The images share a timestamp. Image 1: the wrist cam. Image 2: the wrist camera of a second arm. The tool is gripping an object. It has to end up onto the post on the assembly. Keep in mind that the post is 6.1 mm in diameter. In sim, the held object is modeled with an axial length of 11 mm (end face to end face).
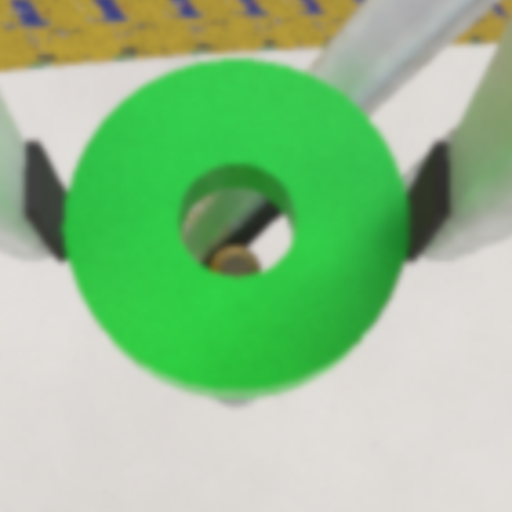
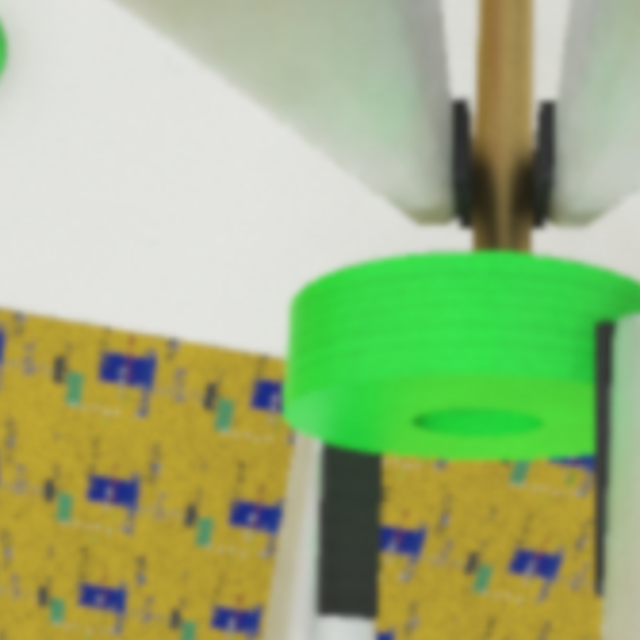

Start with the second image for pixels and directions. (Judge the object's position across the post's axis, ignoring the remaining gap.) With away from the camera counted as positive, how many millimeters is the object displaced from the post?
-2.1 mm

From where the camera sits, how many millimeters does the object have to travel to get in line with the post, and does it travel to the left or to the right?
2.1 mm, to the right

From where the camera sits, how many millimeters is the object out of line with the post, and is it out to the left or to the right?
2.1 mm, to the left
